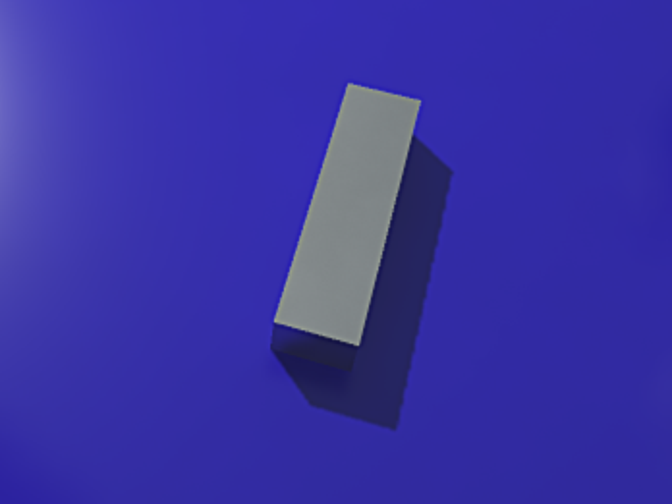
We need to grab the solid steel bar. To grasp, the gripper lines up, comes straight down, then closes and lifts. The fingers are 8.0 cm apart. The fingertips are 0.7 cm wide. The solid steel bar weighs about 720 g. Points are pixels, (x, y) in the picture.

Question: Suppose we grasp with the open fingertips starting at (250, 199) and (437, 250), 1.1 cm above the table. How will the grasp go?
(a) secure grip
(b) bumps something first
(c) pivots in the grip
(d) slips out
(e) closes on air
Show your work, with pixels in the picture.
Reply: Way in: clear.
The fingers overlap it by 1.1 cm from their tips.
Width at the pads: 3.2 cm
Once gripped, the pads press on it head-on.
Weight: about 720 g
Center of mass: (349, 217), 0.5 cm horizontally from the middle of where it's gripped
The pads can hold that.
Answer: a
